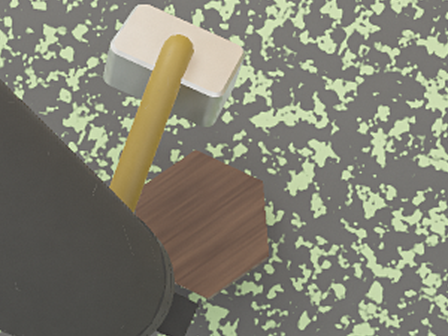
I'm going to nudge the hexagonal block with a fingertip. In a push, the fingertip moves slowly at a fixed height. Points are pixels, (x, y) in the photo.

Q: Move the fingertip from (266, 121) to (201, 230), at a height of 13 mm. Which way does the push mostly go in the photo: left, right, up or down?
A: down

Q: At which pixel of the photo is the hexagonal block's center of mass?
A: (202, 226)

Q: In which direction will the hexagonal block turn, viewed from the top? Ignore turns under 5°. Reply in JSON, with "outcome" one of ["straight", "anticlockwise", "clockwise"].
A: {"outcome": "straight"}
